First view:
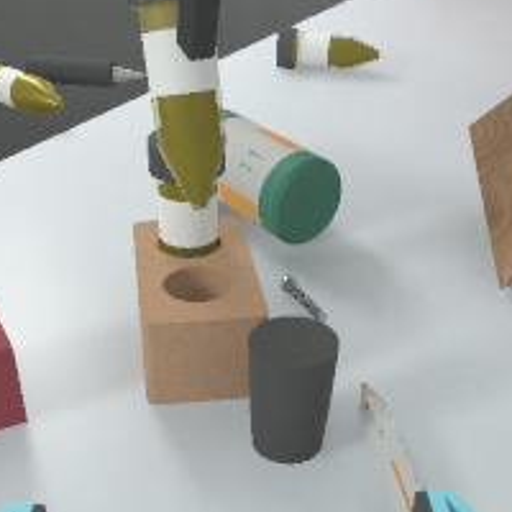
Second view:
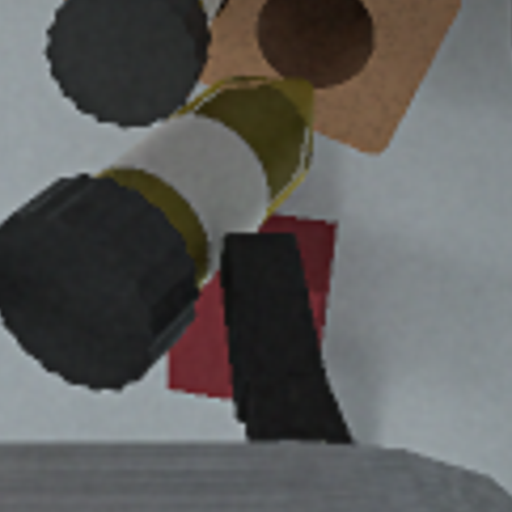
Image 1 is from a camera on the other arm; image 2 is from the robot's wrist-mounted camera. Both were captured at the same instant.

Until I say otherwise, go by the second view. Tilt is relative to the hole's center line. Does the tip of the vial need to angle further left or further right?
Further left

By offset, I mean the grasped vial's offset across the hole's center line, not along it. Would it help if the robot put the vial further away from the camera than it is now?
Yes

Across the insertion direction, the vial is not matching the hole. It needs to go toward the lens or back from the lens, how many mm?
Back from the lens, 1 mm.

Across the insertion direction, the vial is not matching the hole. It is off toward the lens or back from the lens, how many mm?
Toward the lens, 1 mm.
